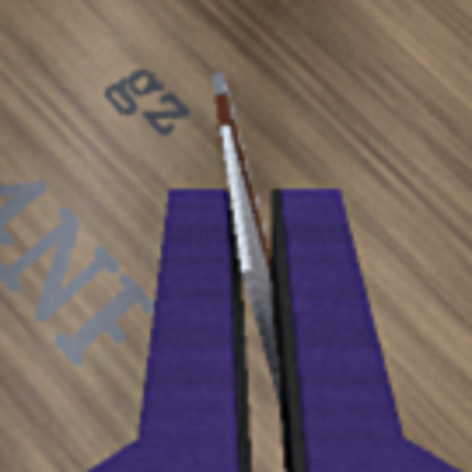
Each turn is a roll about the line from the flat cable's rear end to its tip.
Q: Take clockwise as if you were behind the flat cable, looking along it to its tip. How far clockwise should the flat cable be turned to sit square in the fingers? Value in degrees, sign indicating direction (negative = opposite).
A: 13
